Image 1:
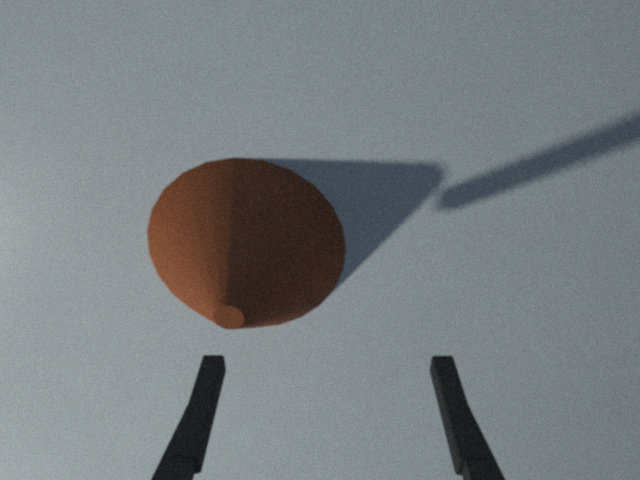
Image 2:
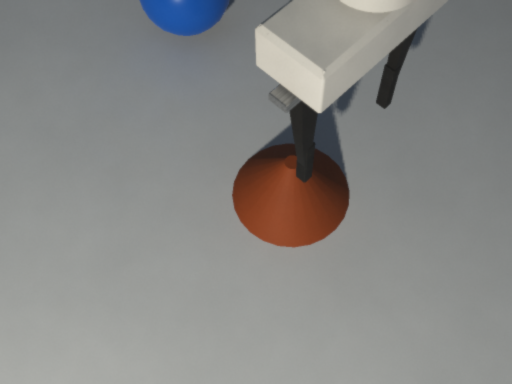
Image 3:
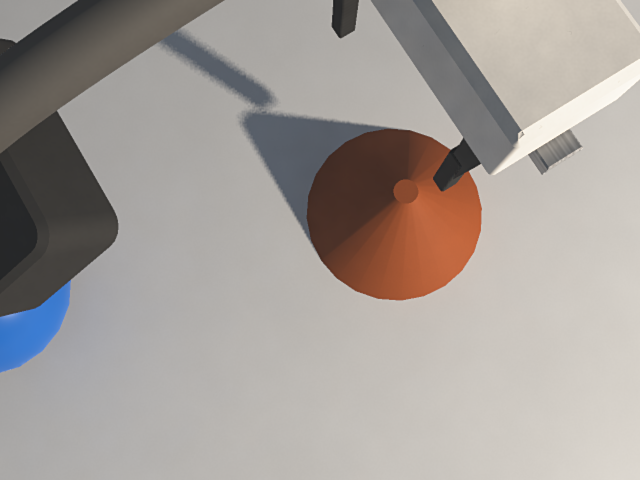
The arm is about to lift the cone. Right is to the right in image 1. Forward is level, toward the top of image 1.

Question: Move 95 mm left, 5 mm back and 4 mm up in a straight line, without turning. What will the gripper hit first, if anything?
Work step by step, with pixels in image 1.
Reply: Path of the gripper's tip: (327, 363) to (45, 380)
Height above the table: 48 mm to 53 mm
Nothing is in the way.
Answer: Nothing
